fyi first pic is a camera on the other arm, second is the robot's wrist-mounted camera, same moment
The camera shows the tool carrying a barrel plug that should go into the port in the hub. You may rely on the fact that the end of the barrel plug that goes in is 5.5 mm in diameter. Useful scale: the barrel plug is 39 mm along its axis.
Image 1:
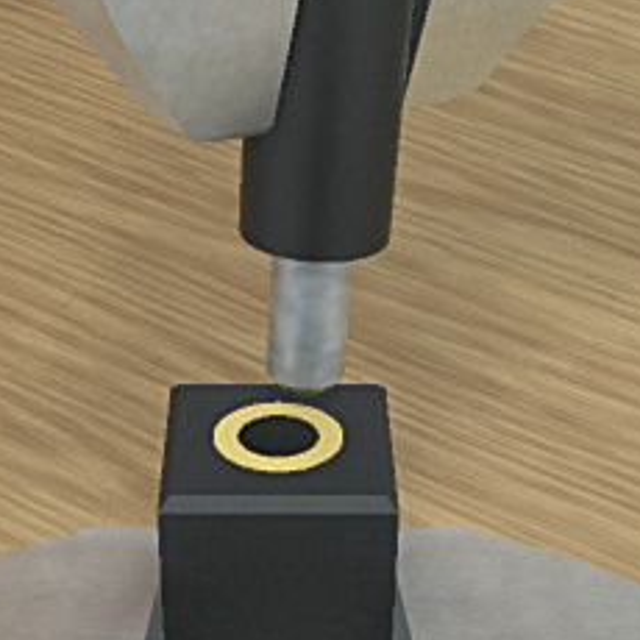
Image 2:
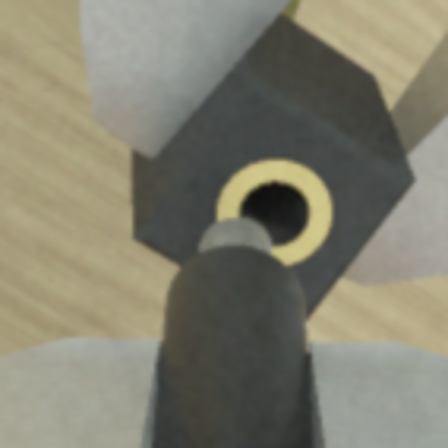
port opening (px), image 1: (278, 436)
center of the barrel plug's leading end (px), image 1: (304, 380)
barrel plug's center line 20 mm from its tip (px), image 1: (323, 96)
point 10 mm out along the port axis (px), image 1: (278, 306)
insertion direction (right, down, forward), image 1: [0.00, 0.81, 0.59]
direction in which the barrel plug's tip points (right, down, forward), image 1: [-0.05, 0.83, 0.56]
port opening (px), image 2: (274, 214)
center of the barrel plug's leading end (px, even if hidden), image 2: (236, 245)
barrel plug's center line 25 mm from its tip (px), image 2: (233, 404)
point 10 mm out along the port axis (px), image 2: (284, 267)
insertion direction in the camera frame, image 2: [-0.07, -0.46, 0.88]
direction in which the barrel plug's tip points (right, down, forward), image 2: [0.00, -0.47, 0.88]
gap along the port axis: 2.7 mm
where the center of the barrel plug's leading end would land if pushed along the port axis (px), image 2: (234, 231)
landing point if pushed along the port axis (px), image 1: (303, 414)
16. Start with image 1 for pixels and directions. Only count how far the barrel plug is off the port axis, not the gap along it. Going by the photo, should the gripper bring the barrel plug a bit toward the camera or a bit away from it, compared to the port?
A bit toward the camera, 2.9 mm.
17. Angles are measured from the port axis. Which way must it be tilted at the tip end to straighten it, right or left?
right
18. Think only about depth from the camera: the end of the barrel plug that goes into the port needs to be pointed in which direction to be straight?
Away from the camera
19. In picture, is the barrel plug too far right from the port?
Yes
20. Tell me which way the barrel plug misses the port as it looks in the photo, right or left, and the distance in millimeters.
Right, 1.8 millimeters
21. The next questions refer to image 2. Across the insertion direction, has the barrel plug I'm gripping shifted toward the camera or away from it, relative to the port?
It has shifted away from the camera.
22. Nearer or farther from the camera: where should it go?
nearer
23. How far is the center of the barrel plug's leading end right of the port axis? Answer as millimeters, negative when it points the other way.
-3.3
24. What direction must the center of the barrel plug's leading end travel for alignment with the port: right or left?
right
